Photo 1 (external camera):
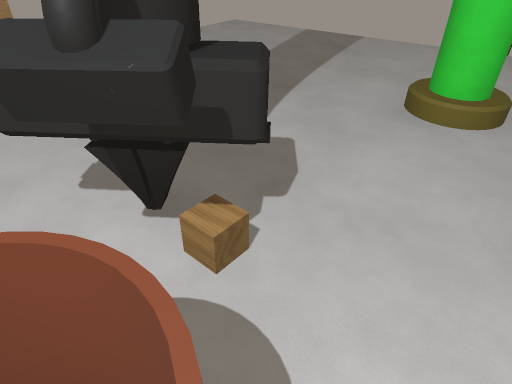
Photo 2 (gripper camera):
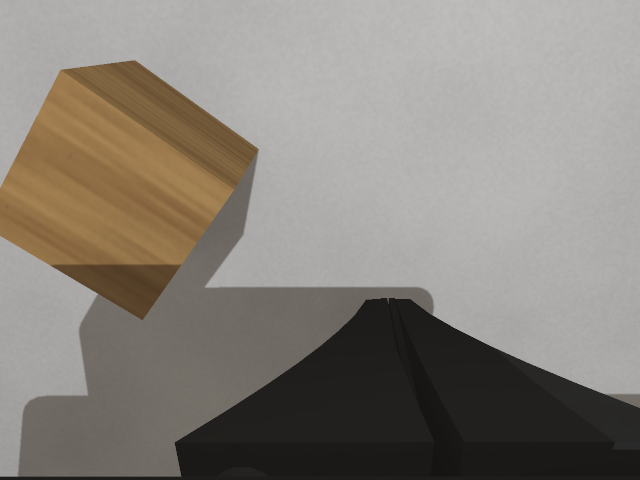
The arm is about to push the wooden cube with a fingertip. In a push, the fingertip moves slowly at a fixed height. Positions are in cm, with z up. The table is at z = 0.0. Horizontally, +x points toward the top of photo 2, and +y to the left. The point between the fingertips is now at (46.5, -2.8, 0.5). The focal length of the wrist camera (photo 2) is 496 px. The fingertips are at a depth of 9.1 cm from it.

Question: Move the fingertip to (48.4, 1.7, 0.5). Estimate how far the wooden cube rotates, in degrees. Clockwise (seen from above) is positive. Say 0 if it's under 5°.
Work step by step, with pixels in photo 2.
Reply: The push goes from (386, 328) to (129, 228).
In photo 2, it goes mostly left.
The center of mass is at (138, 182). Projected to the push's height, it's at (152, 171).
The push's line passes below the center of mass.
Pushing left, below the center of mass, turns it clockwise.
Answer: 52

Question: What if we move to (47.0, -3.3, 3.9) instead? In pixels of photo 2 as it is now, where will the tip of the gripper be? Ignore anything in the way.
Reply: (460, 448)

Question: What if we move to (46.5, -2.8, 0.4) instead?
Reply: (385, 324)

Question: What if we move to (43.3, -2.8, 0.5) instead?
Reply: (378, 459)
